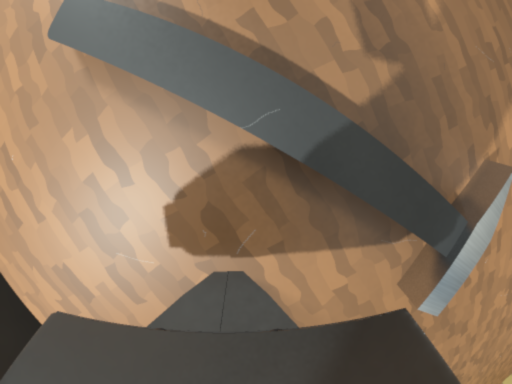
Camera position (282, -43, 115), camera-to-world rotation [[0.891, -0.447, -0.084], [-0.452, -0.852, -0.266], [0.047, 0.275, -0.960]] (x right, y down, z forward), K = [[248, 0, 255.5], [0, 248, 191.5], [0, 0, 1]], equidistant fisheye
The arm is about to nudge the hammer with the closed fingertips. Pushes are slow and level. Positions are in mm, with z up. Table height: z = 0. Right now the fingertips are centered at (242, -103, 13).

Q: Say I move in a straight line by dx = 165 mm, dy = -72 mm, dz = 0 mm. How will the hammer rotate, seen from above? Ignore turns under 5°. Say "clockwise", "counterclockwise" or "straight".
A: counterclockwise

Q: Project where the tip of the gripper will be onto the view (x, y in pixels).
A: (485, 230)

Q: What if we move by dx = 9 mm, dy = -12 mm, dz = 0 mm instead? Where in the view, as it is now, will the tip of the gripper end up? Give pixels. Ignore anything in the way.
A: (257, 284)

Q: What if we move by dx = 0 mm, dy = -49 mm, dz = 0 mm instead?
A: (270, 331)

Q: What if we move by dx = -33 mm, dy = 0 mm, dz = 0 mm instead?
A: (176, 295)
